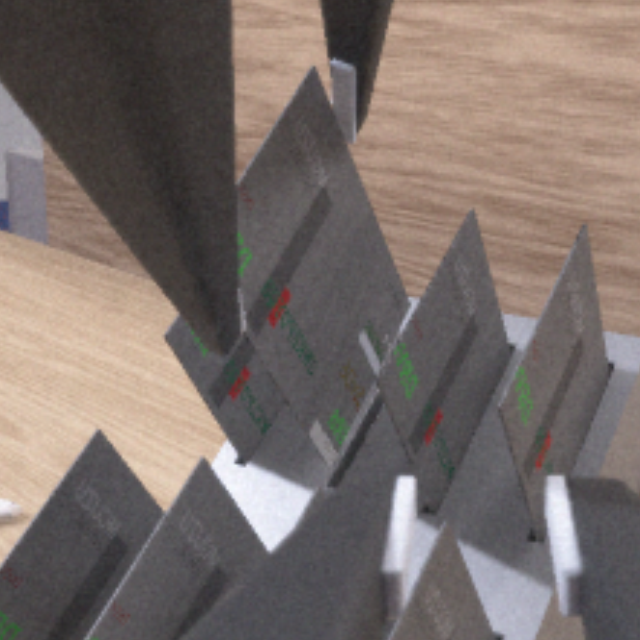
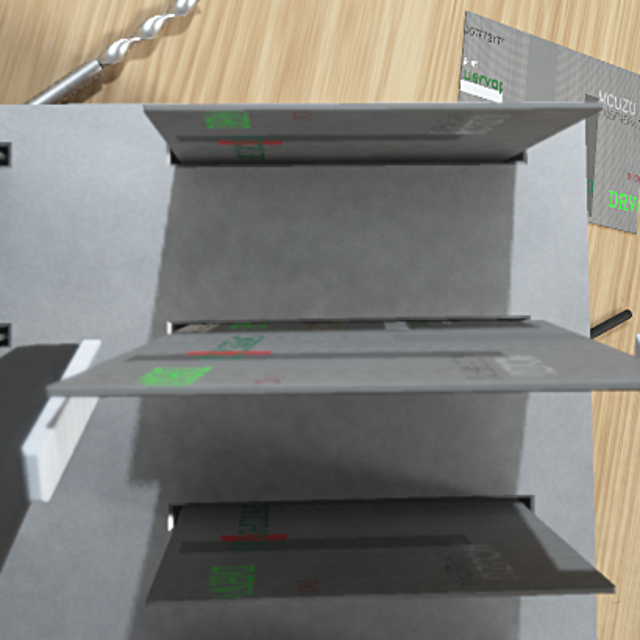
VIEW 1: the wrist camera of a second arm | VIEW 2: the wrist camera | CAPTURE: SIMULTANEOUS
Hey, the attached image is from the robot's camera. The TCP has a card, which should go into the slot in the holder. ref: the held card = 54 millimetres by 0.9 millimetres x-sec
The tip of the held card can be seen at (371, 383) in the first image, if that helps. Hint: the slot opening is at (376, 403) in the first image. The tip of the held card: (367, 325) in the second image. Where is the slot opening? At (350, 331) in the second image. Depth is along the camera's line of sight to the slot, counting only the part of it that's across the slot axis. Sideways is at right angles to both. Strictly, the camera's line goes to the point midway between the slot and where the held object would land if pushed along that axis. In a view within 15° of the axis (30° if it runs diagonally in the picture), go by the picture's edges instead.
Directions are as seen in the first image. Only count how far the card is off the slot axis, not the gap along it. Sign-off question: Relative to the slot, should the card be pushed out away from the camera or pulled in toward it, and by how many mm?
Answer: In toward the camera, 2 mm

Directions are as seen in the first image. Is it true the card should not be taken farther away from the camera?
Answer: Yes

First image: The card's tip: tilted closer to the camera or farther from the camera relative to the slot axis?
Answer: farther

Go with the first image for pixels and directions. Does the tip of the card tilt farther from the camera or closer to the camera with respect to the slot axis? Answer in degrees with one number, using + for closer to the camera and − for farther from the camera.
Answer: -4

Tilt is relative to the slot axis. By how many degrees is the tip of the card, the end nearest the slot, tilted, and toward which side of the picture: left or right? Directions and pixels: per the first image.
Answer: 2° to the right

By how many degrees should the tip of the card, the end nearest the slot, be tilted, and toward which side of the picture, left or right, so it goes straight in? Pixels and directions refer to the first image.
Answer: 2° to the left
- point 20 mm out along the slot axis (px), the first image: (356, 356)
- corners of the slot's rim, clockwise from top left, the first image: (413, 325), (423, 327), (336, 488), (325, 486)
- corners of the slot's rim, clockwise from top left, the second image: (170, 324), (527, 318), (527, 338), (171, 344)
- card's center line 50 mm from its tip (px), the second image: (367, 352)
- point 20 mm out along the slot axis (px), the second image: (360, 337)
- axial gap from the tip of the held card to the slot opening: 6 mm
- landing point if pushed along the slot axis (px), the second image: (364, 323)
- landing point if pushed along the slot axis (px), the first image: (376, 396)

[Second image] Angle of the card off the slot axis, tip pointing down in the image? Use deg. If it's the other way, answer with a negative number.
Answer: -1
